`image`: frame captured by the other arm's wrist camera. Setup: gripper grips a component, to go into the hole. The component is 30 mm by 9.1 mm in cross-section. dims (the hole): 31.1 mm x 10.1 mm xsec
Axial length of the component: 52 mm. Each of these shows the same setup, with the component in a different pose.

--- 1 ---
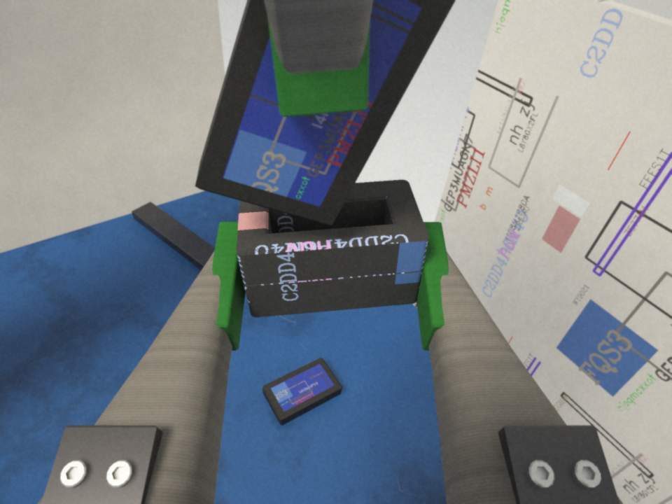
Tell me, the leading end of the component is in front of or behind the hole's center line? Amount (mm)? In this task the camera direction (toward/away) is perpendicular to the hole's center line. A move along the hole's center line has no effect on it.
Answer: In front, 9.0 mm
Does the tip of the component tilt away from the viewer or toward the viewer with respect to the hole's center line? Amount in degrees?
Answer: Toward, 2°
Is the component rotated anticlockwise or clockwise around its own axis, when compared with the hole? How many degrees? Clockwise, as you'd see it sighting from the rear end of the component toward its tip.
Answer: 0°

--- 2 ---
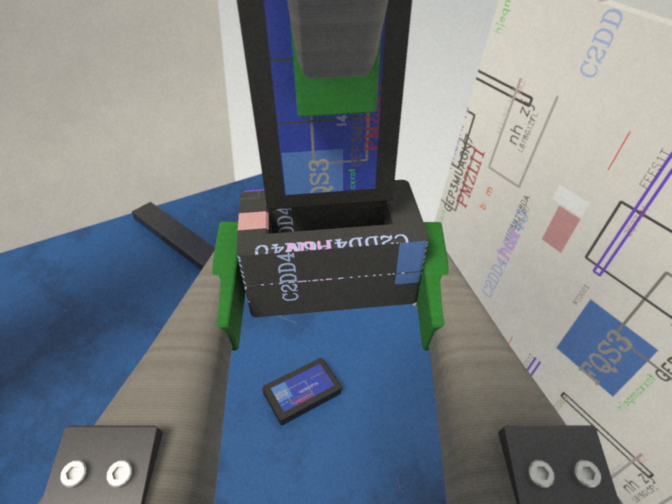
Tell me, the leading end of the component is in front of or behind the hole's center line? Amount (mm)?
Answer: 0.0 mm
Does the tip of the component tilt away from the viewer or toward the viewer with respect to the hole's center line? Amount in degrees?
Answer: 0°
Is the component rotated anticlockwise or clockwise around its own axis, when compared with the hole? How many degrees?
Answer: 0°

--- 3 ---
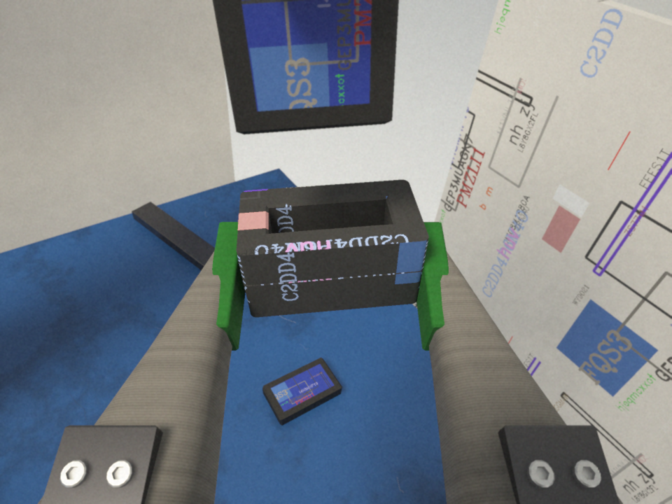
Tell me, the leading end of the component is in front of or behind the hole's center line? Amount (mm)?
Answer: In front, 6.1 mm
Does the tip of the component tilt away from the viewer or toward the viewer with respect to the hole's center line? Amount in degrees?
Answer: Toward, 4°
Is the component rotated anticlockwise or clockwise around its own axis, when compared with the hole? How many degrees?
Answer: 0°

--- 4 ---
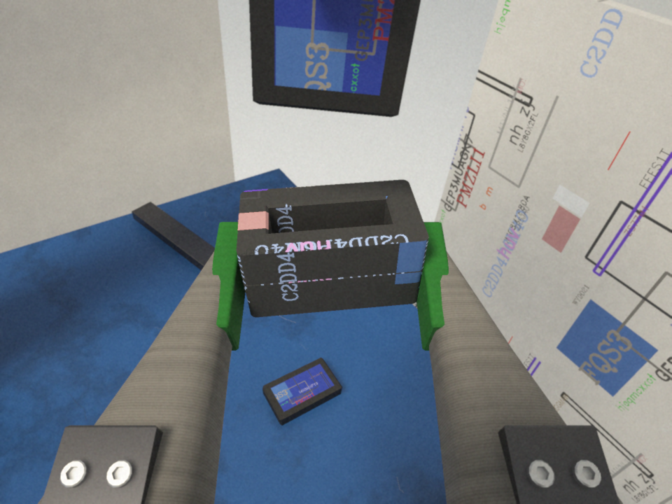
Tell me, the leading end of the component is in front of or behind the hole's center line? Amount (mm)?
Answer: Behind, 2.1 mm
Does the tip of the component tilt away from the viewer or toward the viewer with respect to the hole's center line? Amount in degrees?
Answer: Toward, 1°
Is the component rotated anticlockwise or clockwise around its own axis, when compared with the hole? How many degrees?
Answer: Clockwise, 8°

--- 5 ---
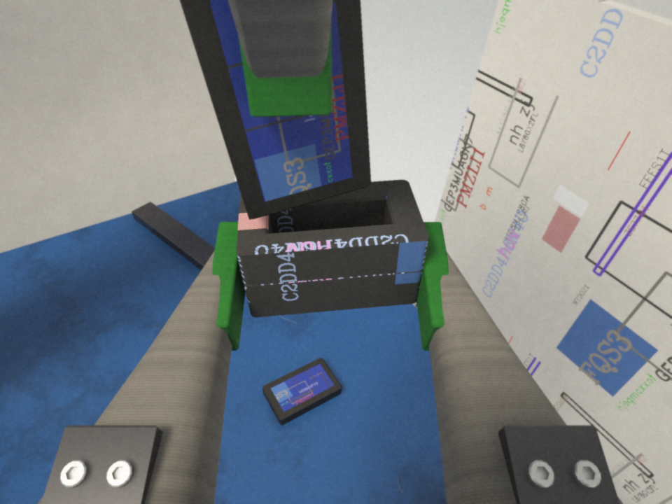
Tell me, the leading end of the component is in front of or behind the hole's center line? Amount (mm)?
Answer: In front, 0.7 mm
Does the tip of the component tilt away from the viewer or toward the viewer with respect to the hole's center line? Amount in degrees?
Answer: Away, 1°
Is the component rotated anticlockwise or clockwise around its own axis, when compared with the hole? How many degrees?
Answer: Anticlockwise, 12°

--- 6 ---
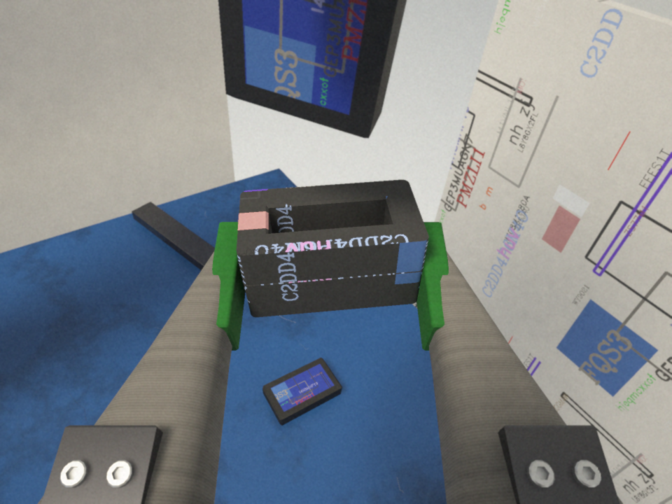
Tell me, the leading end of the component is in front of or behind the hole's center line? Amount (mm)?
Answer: In front, 3.2 mm
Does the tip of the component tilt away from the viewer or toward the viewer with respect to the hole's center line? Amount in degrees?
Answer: Away, 8°
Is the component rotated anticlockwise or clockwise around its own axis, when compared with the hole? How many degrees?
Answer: Clockwise, 25°

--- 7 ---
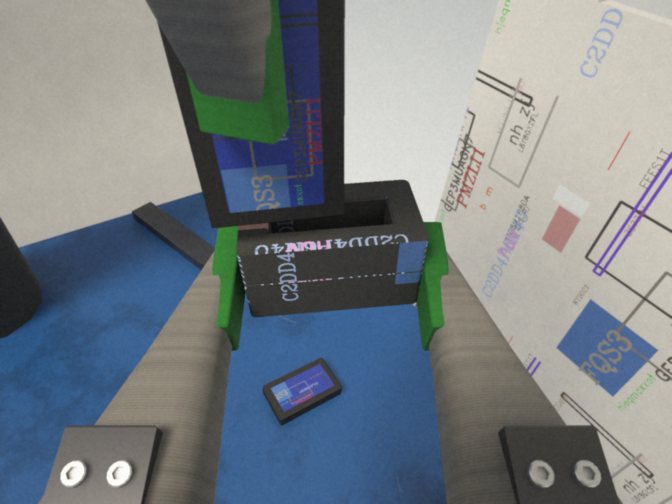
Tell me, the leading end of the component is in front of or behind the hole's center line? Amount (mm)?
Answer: In front, 5.5 mm
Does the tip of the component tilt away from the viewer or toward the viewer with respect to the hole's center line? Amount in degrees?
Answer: 0°
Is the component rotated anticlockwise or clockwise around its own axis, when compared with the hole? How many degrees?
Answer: Anticlockwise, 2°

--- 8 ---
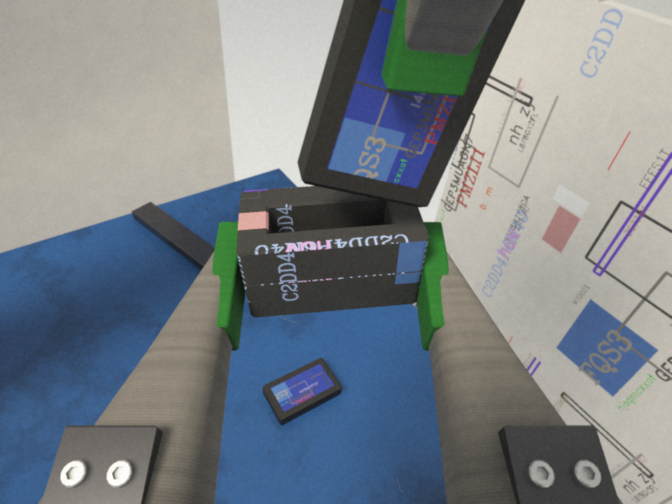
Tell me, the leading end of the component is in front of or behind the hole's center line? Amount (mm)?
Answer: In front, 5.3 mm
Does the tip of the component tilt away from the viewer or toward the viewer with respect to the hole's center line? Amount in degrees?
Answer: Toward, 12°
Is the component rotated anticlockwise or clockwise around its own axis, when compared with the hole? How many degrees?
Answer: Anticlockwise, 2°
